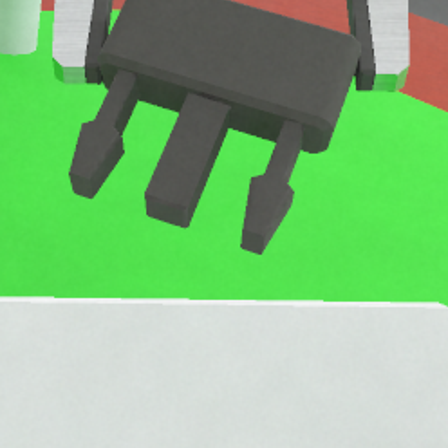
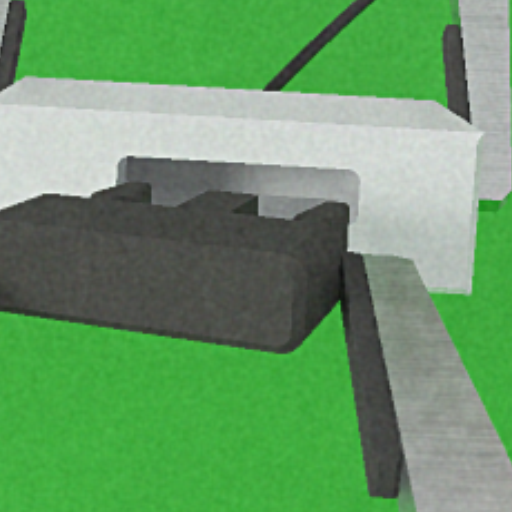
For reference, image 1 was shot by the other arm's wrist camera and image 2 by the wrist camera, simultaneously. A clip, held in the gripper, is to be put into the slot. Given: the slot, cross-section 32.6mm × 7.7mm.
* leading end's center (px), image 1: (165, 213)
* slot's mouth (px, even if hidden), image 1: (156, 324)
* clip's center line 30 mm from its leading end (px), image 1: (237, 43)
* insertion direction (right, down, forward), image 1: [-0.03, 0.91, -0.41]
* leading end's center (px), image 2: (234, 216)
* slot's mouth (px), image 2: (237, 191)
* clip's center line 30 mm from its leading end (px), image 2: (137, 274)
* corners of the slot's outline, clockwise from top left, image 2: (117, 155), (361, 170), (357, 227), (114, 211)
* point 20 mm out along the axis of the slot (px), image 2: (239, 224)
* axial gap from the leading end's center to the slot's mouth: 16.0 mm
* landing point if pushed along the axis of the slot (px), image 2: (232, 190)
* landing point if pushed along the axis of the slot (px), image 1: (161, 324)

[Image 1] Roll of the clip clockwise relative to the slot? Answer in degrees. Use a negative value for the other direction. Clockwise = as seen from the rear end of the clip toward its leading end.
-1

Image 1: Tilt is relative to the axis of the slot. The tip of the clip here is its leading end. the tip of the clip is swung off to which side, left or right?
left

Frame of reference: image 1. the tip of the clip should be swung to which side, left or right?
right

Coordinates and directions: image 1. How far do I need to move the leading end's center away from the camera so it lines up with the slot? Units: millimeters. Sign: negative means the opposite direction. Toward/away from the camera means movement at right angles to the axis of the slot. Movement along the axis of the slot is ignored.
0.0

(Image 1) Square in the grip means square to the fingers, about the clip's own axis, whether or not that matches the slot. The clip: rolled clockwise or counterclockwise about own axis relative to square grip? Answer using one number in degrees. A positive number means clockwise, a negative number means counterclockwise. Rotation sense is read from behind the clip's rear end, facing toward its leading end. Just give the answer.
0
